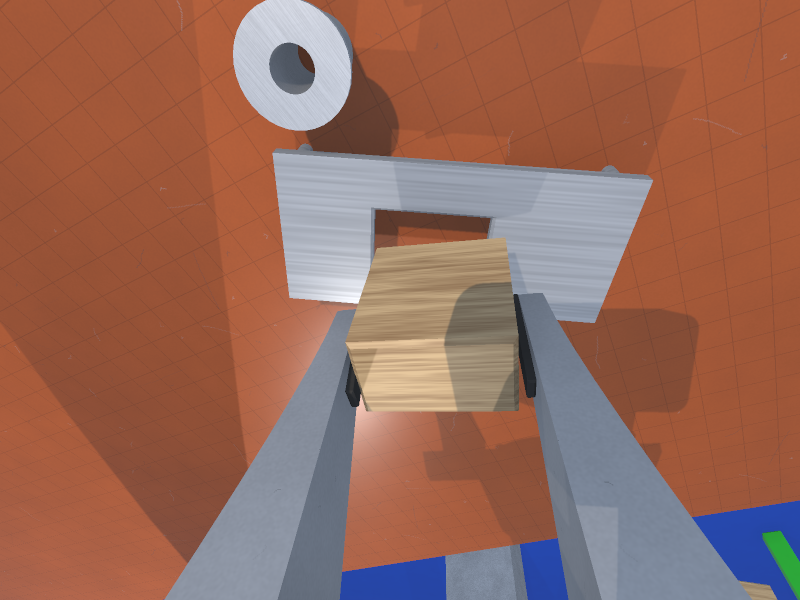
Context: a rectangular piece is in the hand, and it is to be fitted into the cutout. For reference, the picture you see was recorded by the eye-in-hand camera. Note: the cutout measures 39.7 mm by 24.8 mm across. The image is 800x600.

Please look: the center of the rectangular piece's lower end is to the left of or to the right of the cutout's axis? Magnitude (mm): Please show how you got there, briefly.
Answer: Leading end at (443,274), cutout at (429,247)
Gap along the axis ≈ 15.9 mm
Pushed straight in, it lands at (442,249)
Its miss has a component of 13.2 px to the right
Scale that way ≈ 2.86 px/mm
Offset = 13.2 / 2.86 = 4.6 mm
=> Right, 4.6 mm
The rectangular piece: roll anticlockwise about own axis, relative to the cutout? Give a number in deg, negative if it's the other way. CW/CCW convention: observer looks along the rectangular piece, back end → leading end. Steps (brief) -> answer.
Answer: Across its leading end, its midline runs from (388,278) to (502,270)
Matched to the cutout, that would run from (387,267) to (501,280)
So it's rolled about 12° anticlockwise
=> 12
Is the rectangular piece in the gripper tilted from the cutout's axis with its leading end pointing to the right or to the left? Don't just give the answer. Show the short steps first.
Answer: Leading end at (443,274)
30 mm back along its center line: (438,334)
If it were straight, that would be at (445,334)
The difference has a component of 6.9 px to the left
At about 3.75 px/mm, that's 6.9 / 3.75 = 1.8 mm
Its back end leans asin(1.8 / 30) = 3° that way, so its leading end points to the right
=> Right
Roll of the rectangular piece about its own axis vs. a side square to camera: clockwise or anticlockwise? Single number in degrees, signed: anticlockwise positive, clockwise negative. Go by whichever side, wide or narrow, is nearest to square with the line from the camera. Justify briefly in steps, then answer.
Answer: Across its leading end, its midline runs from (388,278) to (502,270)
Square to the camera, that would run from (387,269) to (501,278)
So it's rolled about 10° anticlockwise
=> 10
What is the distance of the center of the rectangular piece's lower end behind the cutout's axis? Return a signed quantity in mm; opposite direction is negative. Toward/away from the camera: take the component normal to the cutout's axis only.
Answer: 1.0
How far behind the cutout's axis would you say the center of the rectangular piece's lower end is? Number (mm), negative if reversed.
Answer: 1.0
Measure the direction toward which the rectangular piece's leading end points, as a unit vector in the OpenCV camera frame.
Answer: [0.14, -0.59, 0.79]
